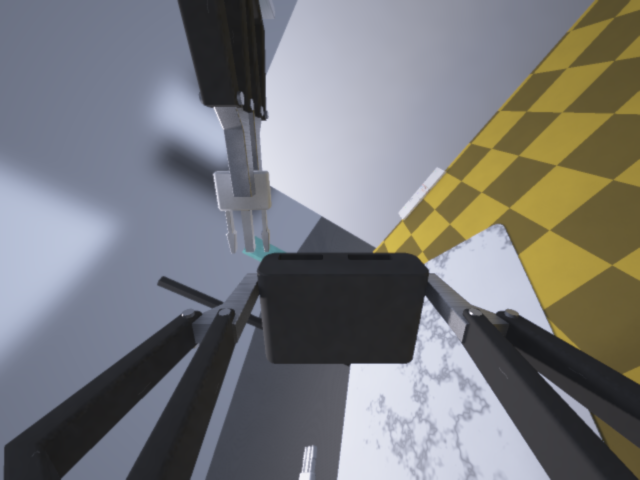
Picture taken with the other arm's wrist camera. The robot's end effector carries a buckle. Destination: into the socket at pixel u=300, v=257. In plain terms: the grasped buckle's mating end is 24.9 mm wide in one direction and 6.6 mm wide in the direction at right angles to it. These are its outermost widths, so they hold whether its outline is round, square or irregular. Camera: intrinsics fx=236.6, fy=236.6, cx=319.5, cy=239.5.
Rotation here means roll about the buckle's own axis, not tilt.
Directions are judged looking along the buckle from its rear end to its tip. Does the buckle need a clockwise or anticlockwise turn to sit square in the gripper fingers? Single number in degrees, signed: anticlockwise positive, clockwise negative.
-6
